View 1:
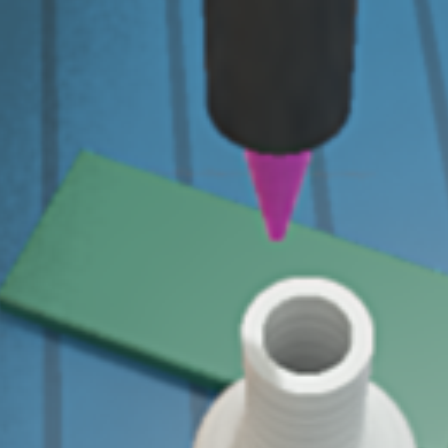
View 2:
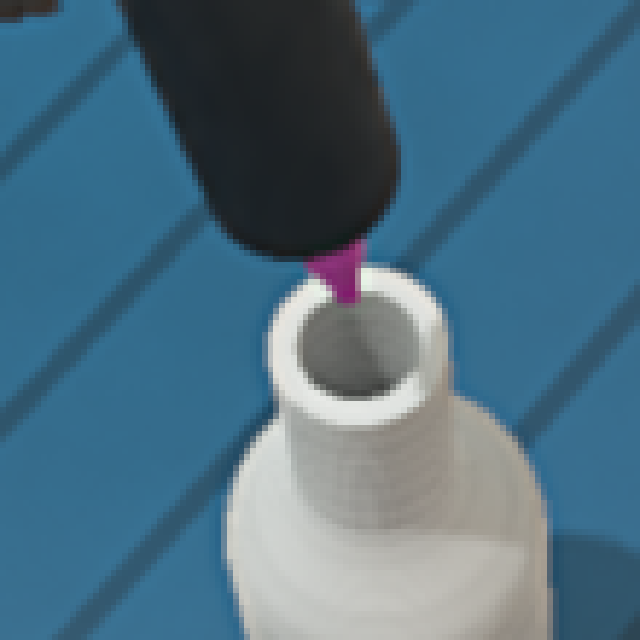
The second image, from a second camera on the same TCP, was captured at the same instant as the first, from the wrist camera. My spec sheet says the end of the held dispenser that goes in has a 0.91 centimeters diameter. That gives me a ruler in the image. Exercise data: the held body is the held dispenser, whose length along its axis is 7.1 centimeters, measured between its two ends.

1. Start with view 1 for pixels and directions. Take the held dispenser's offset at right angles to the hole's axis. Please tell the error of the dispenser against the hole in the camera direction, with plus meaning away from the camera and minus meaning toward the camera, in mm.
+3 mm

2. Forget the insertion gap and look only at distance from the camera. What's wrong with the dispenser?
Too far from the camera.

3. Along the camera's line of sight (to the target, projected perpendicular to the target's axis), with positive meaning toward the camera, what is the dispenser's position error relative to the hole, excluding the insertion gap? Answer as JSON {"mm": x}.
{"mm": -3}

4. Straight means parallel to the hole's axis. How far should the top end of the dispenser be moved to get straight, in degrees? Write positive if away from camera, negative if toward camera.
-6°

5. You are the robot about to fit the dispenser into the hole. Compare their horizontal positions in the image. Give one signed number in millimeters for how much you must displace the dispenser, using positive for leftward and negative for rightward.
-3 mm

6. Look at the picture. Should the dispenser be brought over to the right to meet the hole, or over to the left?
right
